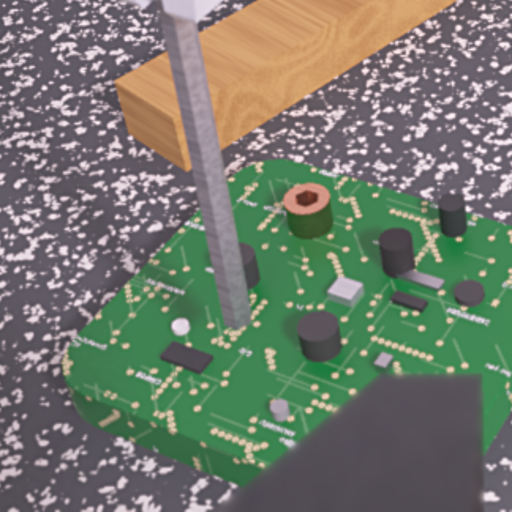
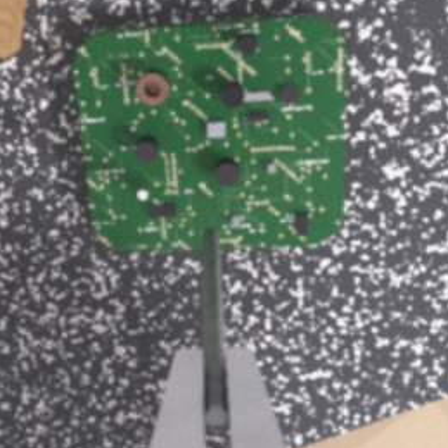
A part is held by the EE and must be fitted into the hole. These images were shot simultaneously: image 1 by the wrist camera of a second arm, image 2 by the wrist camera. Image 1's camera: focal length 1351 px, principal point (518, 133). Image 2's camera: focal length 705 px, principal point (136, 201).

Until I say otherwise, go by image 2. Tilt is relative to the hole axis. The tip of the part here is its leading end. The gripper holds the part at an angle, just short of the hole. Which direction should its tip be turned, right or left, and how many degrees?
Right, 2 degrees

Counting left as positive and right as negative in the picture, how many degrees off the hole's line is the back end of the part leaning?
-2°

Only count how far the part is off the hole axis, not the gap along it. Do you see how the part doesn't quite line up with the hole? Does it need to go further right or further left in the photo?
It needs to go further left.

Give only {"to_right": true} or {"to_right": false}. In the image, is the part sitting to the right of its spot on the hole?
{"to_right": true}

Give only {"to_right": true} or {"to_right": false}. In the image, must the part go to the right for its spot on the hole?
{"to_right": false}

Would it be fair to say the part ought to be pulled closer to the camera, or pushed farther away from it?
pulled

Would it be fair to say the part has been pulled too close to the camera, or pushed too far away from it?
pushed

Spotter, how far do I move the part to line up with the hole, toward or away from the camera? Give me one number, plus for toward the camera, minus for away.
+37 mm
